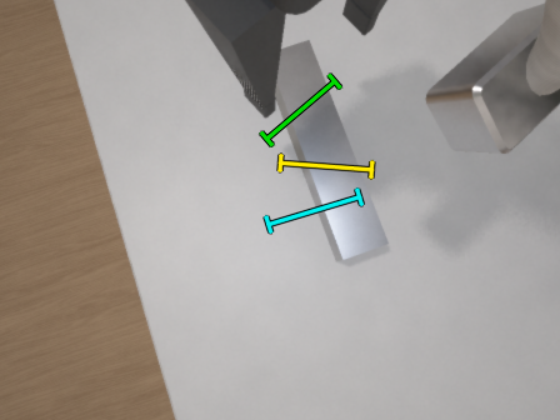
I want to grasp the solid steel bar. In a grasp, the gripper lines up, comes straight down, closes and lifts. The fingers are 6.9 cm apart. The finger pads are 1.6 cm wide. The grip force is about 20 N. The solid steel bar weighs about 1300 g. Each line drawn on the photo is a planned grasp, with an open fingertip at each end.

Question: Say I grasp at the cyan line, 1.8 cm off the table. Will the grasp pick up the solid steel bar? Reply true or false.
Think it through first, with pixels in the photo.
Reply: Open fingertips: (268, 224) and (359, 197)
Way in: a finger hits the solid steel bar at (360, 180).
Answer: false
